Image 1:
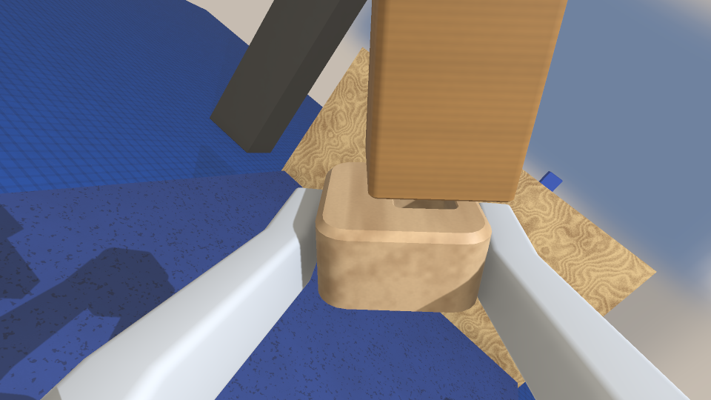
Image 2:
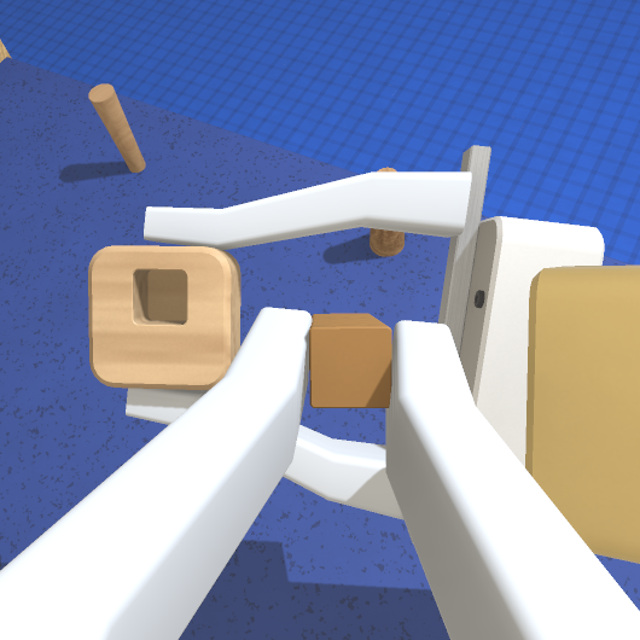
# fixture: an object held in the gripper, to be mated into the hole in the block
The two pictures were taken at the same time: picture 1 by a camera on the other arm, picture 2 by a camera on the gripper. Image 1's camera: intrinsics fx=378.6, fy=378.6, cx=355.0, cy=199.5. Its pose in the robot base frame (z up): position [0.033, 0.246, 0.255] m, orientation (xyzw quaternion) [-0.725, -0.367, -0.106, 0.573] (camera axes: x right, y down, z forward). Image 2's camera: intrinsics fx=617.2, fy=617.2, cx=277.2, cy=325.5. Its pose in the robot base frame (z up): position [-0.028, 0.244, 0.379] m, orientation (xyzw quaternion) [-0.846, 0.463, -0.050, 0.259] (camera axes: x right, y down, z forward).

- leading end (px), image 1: (429, 170)
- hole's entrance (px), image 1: (422, 193)
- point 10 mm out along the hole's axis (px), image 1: (426, 158)
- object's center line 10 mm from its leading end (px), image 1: (442, 76)
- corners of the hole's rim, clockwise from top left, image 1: (391, 179), (446, 181), (458, 208), (394, 207)
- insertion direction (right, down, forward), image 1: [-0.01, 0.88, 0.48]
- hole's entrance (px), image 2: (159, 297)
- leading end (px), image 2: (341, 342)
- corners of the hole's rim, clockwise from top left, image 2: (132, 269), (186, 270), (186, 325), (132, 324)
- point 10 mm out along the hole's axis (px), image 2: (149, 299)
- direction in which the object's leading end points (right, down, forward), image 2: [0.07, -0.07, 1.00]
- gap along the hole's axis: 29.8 mm
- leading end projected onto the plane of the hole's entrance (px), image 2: (338, 330)
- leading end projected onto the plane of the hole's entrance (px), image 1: (407, 355)

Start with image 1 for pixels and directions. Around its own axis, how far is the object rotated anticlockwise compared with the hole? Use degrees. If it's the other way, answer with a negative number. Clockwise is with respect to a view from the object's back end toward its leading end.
1.7

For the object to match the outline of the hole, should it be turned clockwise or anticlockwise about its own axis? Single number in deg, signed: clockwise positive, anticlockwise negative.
1.7

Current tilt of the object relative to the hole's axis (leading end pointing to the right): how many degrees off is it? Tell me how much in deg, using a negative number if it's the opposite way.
-1.0

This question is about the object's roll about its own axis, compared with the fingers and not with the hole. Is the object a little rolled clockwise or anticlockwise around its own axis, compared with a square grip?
anticlockwise

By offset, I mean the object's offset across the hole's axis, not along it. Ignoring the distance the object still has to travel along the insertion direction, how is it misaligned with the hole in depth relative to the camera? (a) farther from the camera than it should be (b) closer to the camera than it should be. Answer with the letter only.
b

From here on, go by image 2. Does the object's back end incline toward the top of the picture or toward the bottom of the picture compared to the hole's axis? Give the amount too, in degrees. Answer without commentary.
up, 0.9°

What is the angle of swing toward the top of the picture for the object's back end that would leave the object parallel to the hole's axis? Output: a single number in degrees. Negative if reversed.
-0.9
